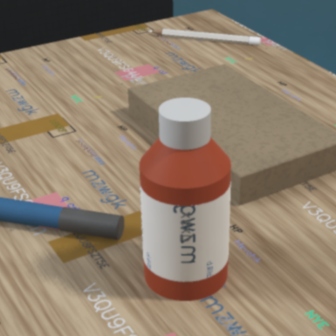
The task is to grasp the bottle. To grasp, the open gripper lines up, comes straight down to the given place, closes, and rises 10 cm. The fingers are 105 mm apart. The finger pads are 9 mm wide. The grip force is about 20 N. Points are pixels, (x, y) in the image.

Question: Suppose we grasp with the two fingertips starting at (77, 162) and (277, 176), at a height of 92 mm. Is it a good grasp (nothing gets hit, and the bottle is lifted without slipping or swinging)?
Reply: No.
